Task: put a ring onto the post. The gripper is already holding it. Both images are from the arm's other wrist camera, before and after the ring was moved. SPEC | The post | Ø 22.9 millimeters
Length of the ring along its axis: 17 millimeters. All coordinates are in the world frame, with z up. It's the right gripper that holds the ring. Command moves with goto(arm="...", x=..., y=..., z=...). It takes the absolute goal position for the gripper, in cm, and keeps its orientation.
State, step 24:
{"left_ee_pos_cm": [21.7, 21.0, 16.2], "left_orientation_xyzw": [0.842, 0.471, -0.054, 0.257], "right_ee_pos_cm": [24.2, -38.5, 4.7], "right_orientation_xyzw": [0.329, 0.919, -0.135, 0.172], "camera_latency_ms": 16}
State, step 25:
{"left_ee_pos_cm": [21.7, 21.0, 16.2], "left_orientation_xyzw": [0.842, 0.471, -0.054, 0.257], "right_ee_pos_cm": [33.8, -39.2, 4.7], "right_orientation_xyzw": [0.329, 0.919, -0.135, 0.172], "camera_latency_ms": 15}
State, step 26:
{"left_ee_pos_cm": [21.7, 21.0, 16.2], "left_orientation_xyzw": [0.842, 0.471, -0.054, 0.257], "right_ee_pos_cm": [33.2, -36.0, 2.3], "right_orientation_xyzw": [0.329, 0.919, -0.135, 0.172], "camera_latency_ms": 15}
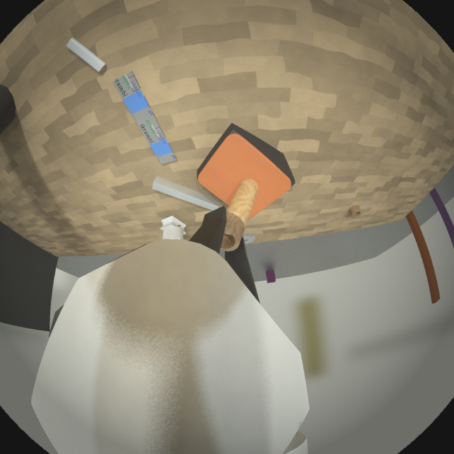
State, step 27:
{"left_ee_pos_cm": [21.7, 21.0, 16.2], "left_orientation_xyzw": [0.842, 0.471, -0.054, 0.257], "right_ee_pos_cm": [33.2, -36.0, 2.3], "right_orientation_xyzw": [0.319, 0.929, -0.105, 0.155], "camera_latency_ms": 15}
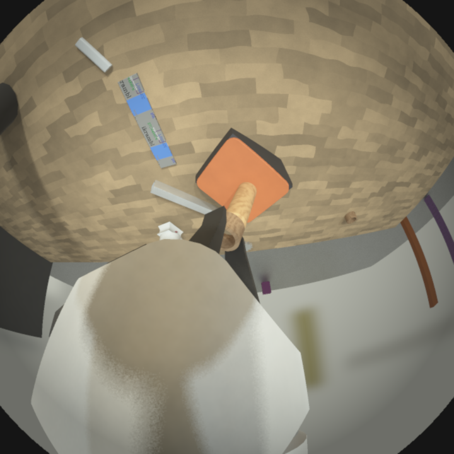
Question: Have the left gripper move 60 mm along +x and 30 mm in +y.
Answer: goto(arm="left", x=27.7, y=24.0, z=16.2)
